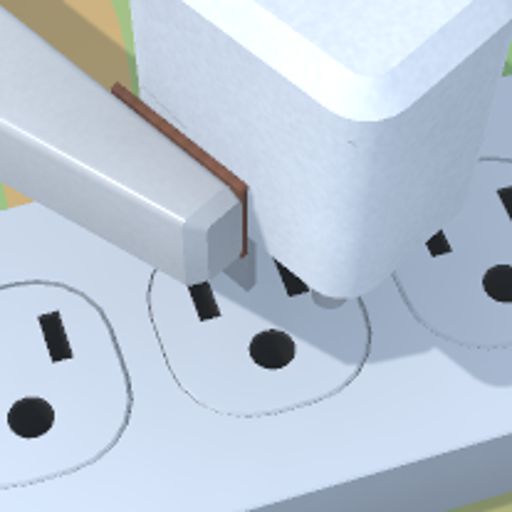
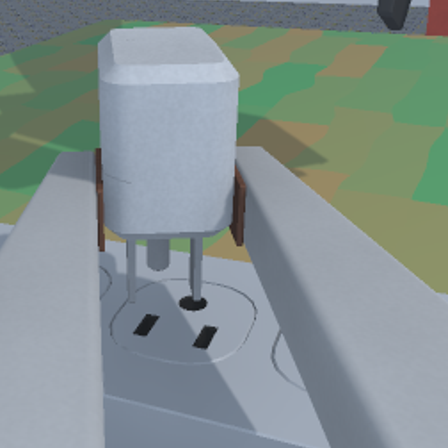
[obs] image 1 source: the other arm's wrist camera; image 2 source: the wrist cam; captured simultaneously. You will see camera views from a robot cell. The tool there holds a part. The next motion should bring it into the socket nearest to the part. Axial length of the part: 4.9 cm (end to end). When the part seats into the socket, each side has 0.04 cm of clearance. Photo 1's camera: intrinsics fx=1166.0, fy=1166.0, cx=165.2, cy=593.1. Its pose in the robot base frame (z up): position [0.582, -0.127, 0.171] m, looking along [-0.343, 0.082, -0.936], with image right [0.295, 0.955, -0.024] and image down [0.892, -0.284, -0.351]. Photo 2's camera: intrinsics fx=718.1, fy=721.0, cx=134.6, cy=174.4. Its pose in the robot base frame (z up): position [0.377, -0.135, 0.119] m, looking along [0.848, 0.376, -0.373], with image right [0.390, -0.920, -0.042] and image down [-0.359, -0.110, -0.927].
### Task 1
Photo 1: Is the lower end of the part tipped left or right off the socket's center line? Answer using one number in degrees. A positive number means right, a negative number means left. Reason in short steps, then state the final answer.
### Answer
Lower end at x=296, y=269
30 mm back along its center line: x=308, y=98
If it were straight, that would be at x=319, y=95
The difference has a component of 10.3 px left
At about 9.46 px/mm, that's 10.3 / 9.46 = 1.1 mm
Its top leans asin(1.1 / 30) = 2° that way, so its lower end points right
So: 2

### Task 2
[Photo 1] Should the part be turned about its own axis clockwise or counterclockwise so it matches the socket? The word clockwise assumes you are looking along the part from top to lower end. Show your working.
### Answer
Across its lower end, its midline runs from x=251, y=232 to x=342, y=306
Matched to the socket, that would run from x=275, y=219 to x=318, y=320
So it's rolled about 27° counterclockwise
So: Clockwise

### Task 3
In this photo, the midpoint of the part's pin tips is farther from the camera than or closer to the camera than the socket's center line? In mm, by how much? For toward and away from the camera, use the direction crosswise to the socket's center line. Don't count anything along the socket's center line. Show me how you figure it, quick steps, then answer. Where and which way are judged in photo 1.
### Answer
Photo 1: lower end at x=296, y=269, socket at x=258, y=313
Photo 2: lower end at x=160, y=280, socket at x=183, y=317
Let g be the gap along the axis, d the offset away from photo 1's camera, and s the offset to the right in photo 1
s ≈ 4.4 mm
In photo 1 it looks 6.0 mm out along the axis: 0.56 g + 0.83 d - 0.02 s = 6.0
In photo 2 it looks 7.4 mm out along the axis: 0.84 g - 0.39 d + 0.38 s = 7.4
Solving: g = 7.8 mm, d = 2.1 mm
So: 2.1 mm farther
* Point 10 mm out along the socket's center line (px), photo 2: x=183, y=275
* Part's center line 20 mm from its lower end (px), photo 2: x=161, y=192
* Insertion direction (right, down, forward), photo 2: [0.04, 0.93, 0.37]
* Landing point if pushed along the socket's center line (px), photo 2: x=161, y=313
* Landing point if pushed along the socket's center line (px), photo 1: x=291, y=304

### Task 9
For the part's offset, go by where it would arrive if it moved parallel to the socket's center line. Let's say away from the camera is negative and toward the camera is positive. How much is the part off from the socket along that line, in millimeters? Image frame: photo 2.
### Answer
-1.7 mm

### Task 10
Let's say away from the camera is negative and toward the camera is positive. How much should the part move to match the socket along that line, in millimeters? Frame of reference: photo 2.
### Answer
+1.7 mm
